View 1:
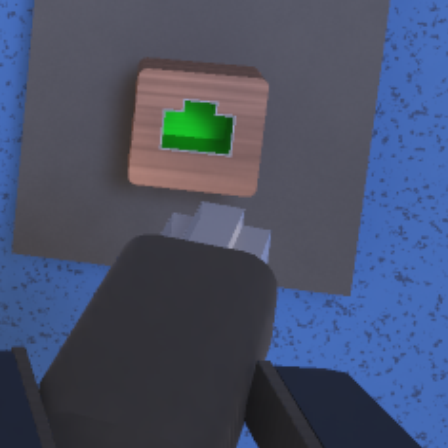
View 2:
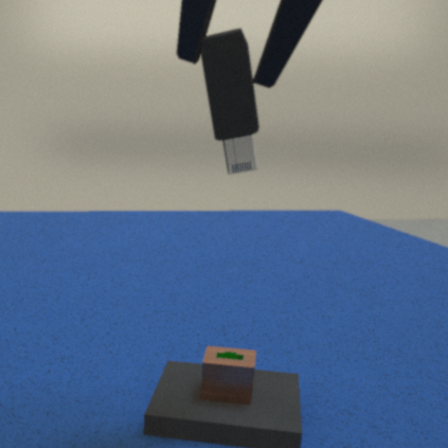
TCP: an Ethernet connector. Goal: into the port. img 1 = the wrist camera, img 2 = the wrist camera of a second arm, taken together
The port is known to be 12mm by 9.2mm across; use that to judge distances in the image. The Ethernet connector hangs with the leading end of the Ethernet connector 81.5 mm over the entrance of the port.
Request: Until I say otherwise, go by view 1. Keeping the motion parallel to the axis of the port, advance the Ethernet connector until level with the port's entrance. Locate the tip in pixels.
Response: (191, 132)

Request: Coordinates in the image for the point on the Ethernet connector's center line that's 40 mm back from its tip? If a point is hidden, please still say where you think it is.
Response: (142, 408)

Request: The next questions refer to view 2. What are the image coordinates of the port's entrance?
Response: (230, 356)

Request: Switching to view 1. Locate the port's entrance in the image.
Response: (197, 132)

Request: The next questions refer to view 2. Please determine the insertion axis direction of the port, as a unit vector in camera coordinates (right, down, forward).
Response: [-0.02, 0.94, 0.33]

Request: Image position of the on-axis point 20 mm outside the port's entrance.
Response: (233, 313)

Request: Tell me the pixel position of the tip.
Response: (242, 170)

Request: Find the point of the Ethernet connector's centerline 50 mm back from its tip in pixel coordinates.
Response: (223, 40)

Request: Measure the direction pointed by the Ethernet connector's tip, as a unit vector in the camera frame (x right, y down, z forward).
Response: [0.23, 0.86, 0.45]

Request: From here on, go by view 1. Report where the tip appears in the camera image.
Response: (219, 244)

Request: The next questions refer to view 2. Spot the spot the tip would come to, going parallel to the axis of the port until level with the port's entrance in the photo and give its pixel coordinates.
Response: (227, 356)

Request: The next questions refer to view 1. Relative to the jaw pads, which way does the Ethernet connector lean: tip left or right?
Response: right

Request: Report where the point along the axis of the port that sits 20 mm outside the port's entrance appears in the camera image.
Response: (202, 152)

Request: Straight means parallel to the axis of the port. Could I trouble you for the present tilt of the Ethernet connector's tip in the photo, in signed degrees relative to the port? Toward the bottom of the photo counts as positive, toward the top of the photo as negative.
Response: -10°

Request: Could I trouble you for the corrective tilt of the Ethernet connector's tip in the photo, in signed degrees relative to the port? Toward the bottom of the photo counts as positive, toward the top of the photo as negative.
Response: +10°

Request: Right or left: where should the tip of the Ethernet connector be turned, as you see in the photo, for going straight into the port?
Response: left

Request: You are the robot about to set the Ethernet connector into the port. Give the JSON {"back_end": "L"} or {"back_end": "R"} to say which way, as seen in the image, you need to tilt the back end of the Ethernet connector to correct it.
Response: {"back_end": "R"}

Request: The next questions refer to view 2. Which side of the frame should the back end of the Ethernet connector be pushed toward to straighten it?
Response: Right
